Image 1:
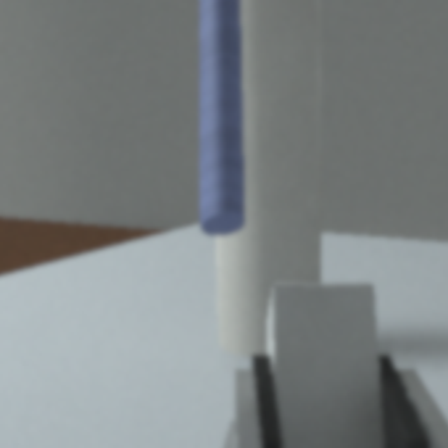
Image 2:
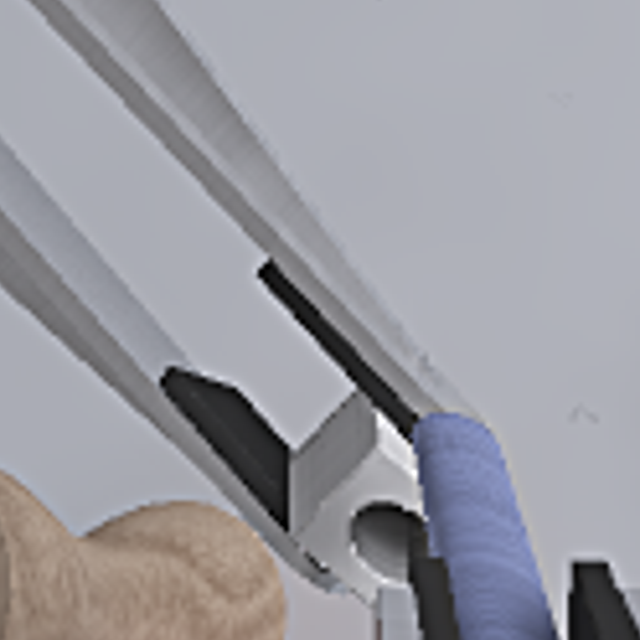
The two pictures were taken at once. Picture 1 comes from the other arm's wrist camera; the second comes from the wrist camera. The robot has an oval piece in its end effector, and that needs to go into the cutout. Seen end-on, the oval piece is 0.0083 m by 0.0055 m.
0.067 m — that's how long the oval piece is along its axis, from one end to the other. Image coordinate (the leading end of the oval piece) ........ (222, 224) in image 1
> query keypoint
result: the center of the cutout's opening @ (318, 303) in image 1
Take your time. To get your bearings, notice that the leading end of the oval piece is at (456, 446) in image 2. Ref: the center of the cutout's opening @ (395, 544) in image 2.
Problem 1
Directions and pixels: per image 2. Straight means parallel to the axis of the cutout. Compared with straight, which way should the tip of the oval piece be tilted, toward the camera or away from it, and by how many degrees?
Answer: Toward the camera, 2°
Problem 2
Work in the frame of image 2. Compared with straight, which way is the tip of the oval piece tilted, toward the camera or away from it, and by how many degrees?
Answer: Away from the camera, 2°
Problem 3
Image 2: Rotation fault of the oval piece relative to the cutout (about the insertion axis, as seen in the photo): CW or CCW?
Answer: CCW
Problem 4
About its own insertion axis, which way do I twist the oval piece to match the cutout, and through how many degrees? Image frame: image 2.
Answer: Clockwise, through 17 degrees.
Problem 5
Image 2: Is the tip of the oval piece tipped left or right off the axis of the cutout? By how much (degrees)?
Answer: 0°
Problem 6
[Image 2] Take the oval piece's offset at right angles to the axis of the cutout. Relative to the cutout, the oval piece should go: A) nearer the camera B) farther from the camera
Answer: B
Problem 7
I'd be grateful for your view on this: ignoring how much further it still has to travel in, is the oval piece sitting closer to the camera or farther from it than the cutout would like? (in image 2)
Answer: closer
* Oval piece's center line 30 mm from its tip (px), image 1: (220, 25)
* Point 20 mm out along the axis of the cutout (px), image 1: (313, 165)
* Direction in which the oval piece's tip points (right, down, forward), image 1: [0.01, 0.93, -0.37]
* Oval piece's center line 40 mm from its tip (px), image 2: (494, 604)
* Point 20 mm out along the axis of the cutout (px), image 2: (408, 627)
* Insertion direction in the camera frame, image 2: [-0.02, -0.25, 0.97]
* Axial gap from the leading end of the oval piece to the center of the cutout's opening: 9.0 mm
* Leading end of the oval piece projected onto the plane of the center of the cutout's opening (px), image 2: (448, 416)
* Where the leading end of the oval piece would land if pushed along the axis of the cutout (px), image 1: (222, 290)
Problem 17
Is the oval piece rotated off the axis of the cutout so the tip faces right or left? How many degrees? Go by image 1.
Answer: Right, 1°
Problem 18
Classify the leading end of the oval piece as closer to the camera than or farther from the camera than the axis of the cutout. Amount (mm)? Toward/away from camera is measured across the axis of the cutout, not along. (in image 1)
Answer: Closer, 5.4 mm
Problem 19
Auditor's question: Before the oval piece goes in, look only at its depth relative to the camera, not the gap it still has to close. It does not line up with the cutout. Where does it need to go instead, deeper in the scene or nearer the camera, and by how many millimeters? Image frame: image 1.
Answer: Deeper in the scene, 5.4 mm
